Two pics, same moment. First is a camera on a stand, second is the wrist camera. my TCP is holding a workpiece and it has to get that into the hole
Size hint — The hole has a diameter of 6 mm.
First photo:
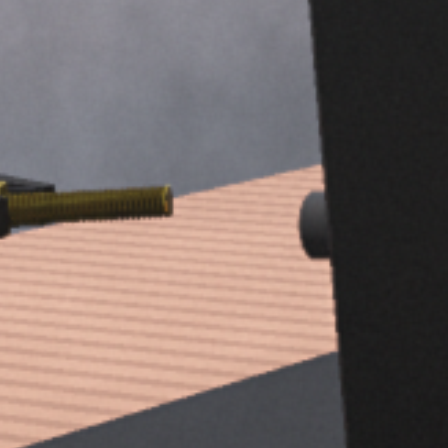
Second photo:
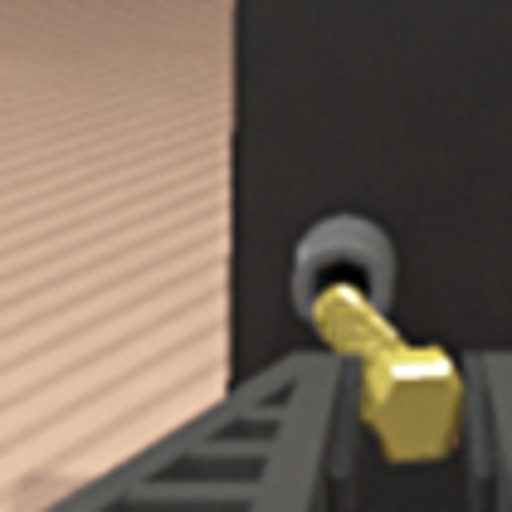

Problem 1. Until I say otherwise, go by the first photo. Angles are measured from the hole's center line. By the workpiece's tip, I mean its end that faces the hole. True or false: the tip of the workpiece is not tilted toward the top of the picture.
False
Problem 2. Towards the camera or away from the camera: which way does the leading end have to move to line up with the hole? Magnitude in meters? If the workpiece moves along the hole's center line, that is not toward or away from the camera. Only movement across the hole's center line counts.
0.0011 m away
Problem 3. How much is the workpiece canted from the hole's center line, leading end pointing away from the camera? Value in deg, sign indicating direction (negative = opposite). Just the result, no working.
14.4
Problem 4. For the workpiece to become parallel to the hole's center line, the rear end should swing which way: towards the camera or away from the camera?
Away
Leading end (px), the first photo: (170, 201)
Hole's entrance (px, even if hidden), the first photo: (312, 225)
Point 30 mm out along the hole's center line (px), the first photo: (124, 226)
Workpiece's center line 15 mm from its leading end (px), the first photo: (68, 207)
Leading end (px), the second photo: (340, 313)
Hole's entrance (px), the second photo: (342, 291)
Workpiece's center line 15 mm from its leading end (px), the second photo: (380, 363)
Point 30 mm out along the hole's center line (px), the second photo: (331, 380)
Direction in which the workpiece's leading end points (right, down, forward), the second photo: [-0.25, -0.28, 0.93]
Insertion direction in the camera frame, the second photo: [0.00, -0.27, 0.96]
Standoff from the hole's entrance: 0.0221 m
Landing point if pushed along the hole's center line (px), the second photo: (348, 254)
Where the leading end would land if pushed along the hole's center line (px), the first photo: (308, 199)
